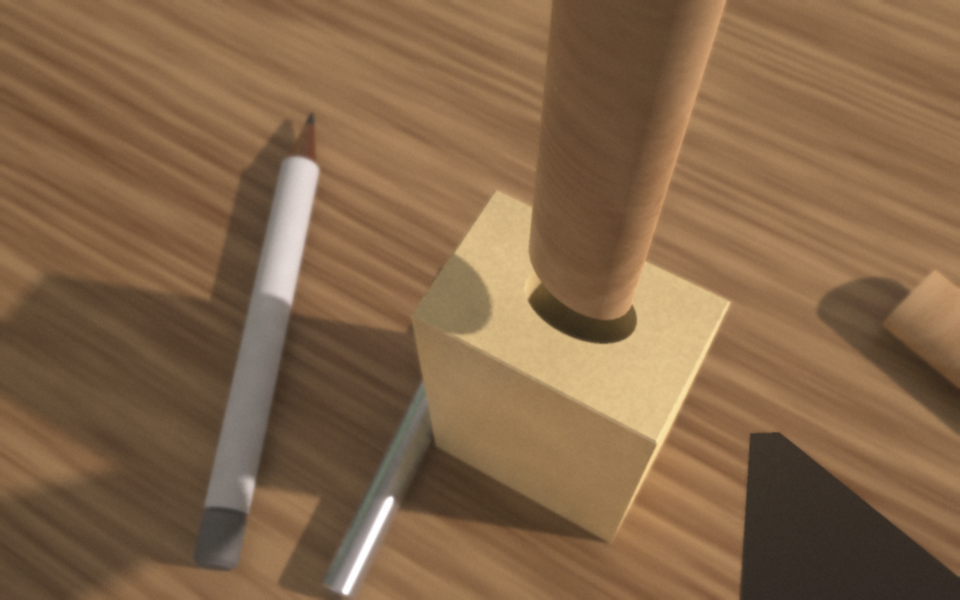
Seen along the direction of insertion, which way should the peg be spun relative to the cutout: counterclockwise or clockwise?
It should be spun counterclockwise.
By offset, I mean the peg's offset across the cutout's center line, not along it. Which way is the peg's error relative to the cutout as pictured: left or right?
Left
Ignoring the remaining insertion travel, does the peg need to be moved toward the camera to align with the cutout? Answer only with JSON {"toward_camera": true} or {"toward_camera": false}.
{"toward_camera": false}
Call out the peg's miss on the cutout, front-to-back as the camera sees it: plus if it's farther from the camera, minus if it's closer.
-1.0 mm
